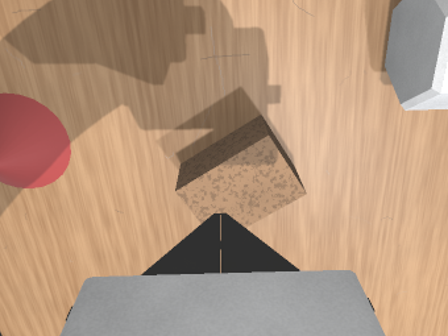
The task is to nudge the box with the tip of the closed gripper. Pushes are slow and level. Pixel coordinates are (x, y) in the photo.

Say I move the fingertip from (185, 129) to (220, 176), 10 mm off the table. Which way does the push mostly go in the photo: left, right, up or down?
down

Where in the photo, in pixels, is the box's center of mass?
(239, 178)

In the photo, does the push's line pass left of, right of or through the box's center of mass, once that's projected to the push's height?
Left of it

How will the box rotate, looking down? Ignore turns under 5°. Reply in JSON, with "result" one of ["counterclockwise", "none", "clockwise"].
{"result": "counterclockwise"}
